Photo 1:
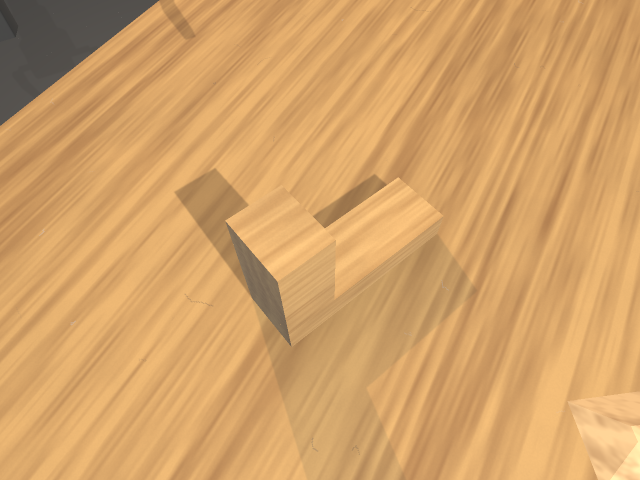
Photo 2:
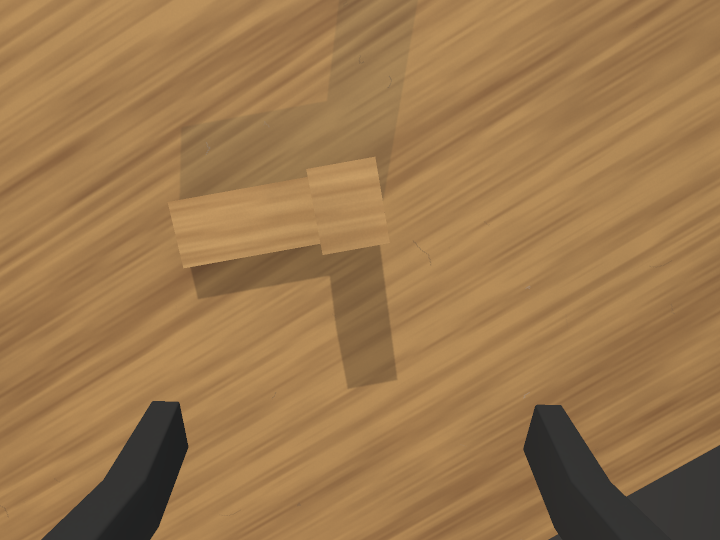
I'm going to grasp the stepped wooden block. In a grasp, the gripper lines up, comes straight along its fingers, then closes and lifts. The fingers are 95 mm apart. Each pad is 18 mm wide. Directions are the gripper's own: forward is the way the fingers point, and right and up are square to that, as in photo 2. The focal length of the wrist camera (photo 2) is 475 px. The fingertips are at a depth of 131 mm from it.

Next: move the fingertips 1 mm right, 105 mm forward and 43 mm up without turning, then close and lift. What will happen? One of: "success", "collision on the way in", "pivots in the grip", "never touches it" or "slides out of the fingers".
success

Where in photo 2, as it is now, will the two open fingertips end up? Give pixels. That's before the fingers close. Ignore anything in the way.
[247, 162] and [470, 168]

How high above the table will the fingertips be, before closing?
54 mm
